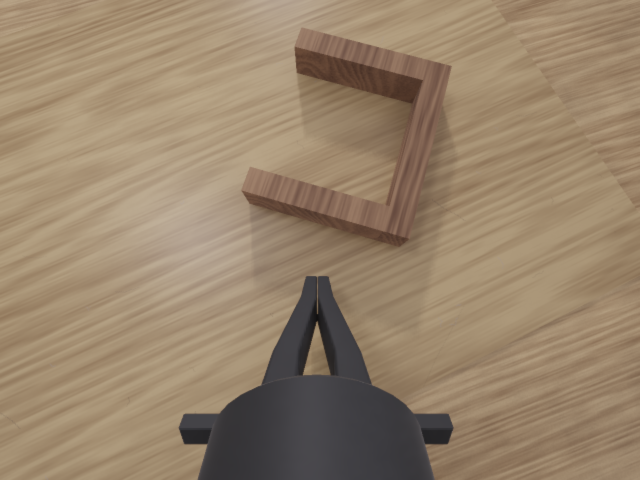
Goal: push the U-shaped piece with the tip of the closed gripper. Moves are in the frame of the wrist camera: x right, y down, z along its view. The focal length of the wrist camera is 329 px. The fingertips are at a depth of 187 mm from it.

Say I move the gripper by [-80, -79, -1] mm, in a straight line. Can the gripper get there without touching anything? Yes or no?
Yes

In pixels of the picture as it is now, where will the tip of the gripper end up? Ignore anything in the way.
[174, 150]

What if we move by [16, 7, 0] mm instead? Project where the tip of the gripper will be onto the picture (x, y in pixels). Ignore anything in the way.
[345, 301]

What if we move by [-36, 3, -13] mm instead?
[248, 299]

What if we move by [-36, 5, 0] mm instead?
[253, 297]

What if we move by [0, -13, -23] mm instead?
[316, 271]

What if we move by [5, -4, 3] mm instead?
[326, 282]
